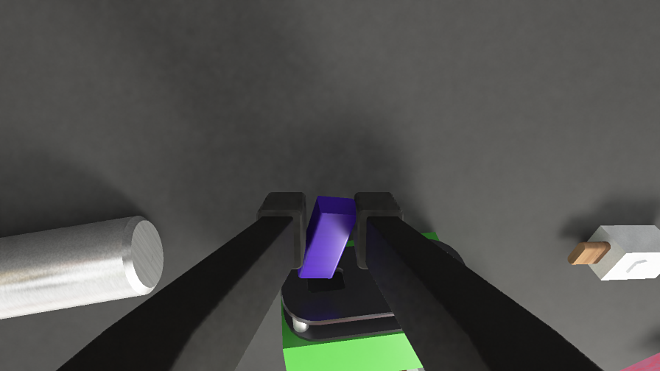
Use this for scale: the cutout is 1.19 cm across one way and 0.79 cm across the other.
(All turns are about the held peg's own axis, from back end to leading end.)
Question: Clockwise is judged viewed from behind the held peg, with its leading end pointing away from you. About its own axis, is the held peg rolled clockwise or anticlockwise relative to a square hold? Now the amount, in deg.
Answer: 11° anticlockwise
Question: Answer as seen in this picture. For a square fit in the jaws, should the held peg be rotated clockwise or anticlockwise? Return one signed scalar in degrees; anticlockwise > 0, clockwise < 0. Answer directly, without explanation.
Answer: -11
